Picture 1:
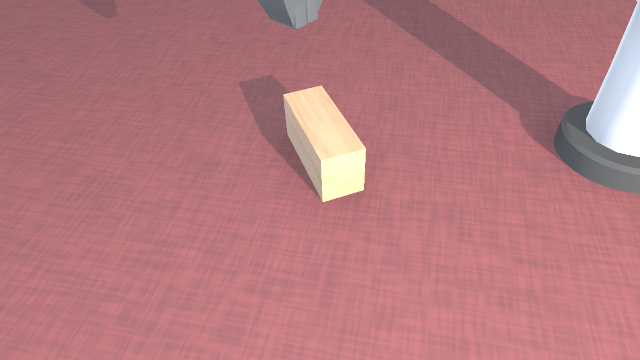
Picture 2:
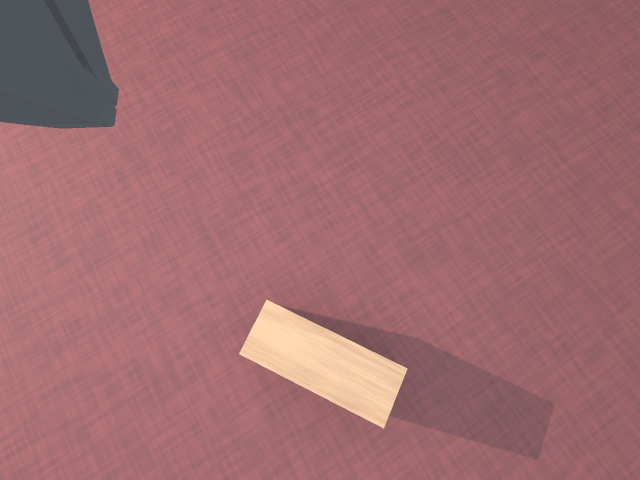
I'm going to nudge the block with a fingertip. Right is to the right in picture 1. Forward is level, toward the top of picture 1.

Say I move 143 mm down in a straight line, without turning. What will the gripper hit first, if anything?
Nothing
